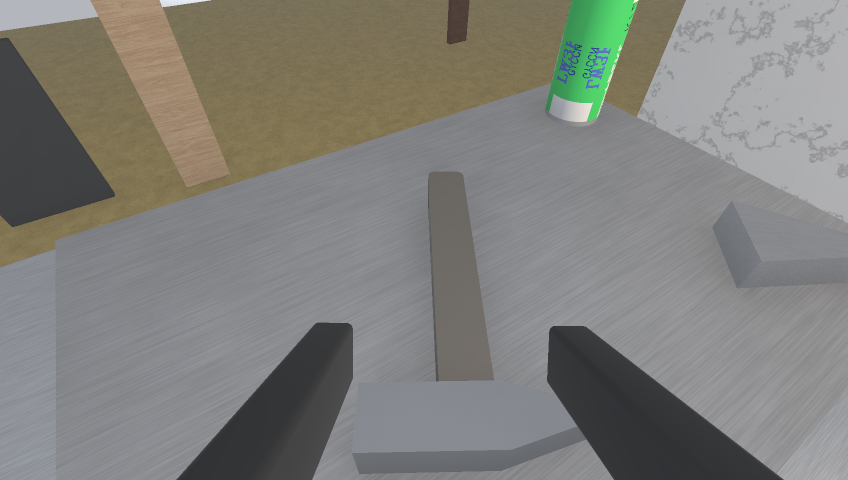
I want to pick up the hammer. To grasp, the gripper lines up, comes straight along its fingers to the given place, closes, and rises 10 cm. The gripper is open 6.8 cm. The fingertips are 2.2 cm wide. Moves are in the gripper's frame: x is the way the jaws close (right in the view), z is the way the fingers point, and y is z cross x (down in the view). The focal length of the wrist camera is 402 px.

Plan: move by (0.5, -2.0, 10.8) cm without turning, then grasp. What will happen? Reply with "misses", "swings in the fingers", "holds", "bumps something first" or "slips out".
swings in the fingers
